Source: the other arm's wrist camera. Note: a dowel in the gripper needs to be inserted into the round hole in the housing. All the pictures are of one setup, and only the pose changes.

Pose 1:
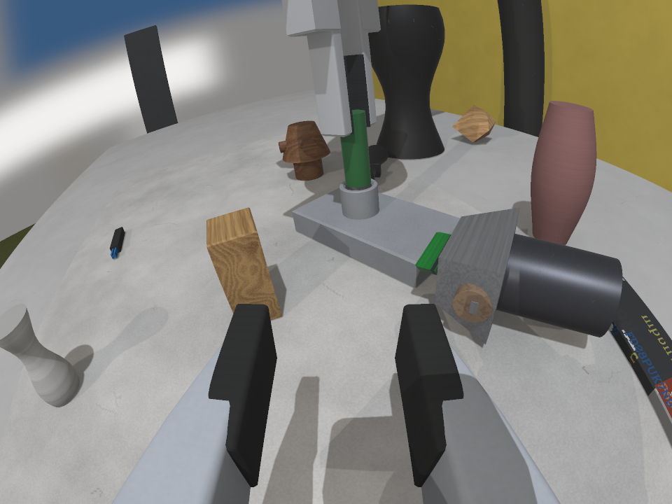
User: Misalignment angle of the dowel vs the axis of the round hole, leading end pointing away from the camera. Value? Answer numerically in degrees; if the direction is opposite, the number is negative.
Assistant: 0.1
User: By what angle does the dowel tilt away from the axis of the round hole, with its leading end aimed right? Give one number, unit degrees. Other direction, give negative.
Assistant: 0.0
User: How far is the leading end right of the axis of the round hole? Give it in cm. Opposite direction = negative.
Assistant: 0.01
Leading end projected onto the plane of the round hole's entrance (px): (358, 184)
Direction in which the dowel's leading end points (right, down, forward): [0.12, 0.82, 0.55]

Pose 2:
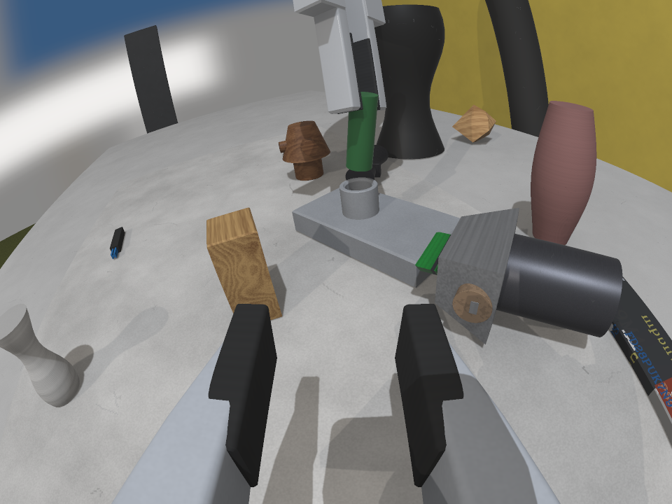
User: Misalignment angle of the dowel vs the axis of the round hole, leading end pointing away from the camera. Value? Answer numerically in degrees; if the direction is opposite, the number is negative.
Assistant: 4.1
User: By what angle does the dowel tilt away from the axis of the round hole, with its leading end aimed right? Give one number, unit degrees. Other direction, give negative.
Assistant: -8.7
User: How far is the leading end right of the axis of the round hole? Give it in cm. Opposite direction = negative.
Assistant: 0.13
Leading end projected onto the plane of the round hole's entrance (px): (360, 184)
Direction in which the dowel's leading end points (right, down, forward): [-0.03, 0.79, 0.62]

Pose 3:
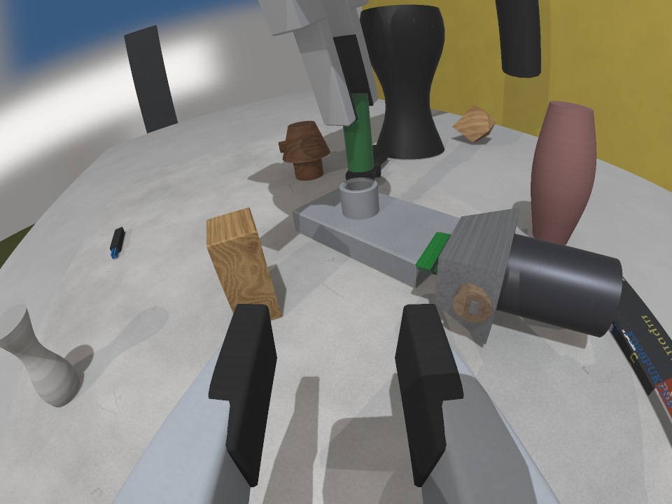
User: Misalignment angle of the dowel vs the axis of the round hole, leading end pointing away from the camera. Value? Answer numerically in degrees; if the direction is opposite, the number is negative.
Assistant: 0.0
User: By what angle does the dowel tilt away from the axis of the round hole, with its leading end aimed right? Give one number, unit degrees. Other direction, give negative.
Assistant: 0.0
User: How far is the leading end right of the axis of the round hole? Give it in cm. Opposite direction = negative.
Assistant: 0.21
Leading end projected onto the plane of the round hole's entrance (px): (362, 184)
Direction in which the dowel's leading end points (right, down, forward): [0.12, 0.82, 0.55]

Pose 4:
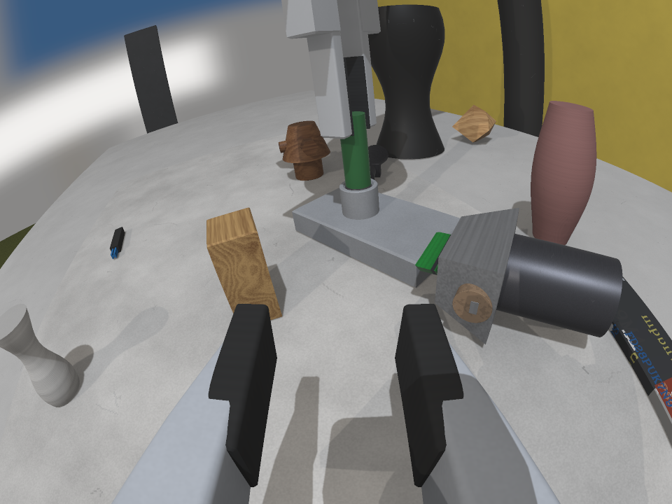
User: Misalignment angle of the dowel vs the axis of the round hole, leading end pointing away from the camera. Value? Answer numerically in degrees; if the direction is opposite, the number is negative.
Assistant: 0.0
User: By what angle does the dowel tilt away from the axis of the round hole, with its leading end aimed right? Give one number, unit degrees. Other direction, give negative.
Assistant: 0.0
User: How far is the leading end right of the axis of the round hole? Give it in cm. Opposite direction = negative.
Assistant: 0.00
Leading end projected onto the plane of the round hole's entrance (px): (358, 184)
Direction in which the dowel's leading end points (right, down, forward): [0.12, 0.82, 0.55]

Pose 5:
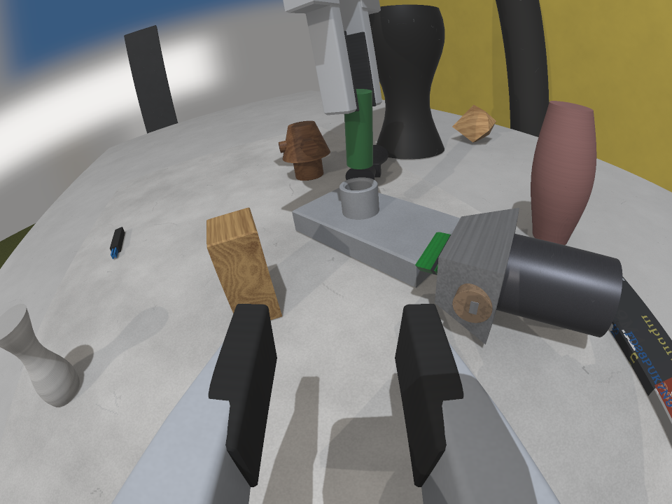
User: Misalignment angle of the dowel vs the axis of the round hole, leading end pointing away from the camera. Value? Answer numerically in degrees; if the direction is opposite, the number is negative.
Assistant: 4.8
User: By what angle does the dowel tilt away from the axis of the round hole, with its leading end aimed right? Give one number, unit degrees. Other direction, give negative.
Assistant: -3.6
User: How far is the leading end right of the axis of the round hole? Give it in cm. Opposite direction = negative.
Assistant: 0.18
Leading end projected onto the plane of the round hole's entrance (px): (361, 184)
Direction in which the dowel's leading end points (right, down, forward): [0.06, 0.78, 0.63]

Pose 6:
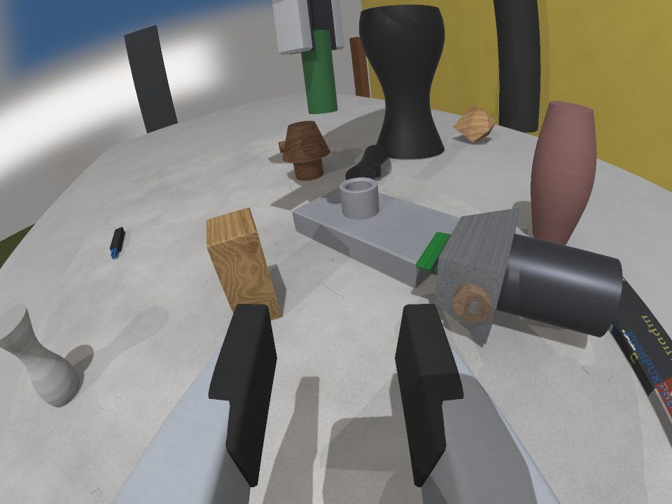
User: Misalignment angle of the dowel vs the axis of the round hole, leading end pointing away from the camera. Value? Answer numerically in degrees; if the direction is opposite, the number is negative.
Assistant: -1.8
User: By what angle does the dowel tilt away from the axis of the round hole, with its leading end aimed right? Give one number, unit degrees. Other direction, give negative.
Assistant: -1.1
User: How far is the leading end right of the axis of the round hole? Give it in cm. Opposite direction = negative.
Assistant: -1.28
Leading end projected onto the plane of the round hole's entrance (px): (334, 193)
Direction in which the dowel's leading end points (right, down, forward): [0.10, 0.84, 0.53]

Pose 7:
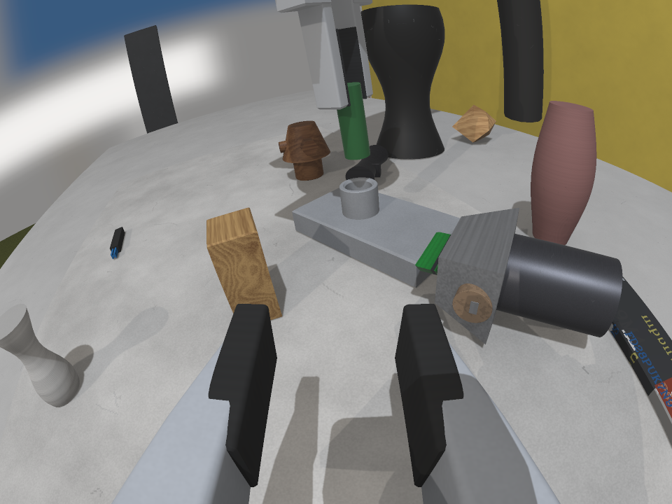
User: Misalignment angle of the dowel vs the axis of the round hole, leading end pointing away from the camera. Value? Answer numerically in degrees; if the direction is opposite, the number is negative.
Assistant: 3.3
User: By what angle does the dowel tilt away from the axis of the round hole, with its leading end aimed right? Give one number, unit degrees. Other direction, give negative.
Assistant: 2.5
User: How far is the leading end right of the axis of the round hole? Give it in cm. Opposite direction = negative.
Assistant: 0.11
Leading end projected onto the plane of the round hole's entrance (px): (360, 180)
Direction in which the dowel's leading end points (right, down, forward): [0.16, 0.79, 0.60]

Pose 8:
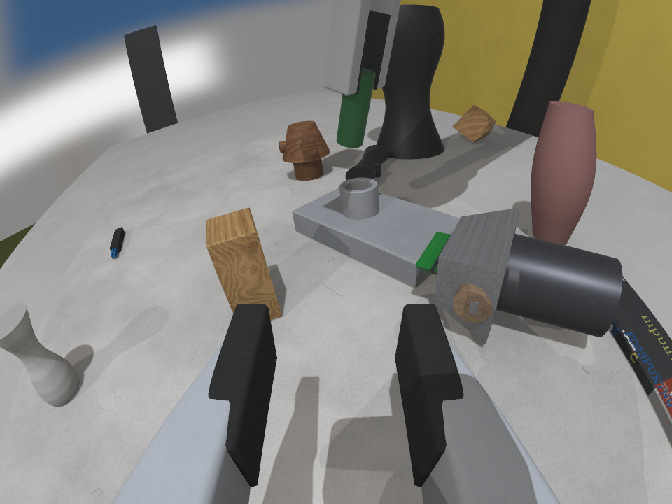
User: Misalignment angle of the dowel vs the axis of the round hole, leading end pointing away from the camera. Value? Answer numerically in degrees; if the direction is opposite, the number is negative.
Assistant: 11.8
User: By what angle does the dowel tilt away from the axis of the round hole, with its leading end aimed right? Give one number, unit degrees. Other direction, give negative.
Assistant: -13.4
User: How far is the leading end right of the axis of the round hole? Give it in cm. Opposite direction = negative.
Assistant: -0.22
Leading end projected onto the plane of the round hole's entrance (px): (354, 183)
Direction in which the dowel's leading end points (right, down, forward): [-0.11, 0.69, 0.71]
